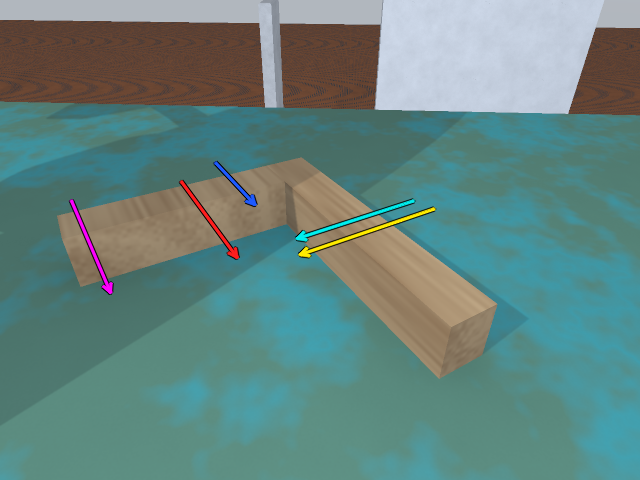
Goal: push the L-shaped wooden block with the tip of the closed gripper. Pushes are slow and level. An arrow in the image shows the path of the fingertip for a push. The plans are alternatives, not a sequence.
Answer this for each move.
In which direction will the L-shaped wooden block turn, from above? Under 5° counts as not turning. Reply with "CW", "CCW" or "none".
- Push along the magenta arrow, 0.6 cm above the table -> CCW
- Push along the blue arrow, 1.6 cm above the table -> none
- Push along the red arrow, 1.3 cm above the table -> CCW
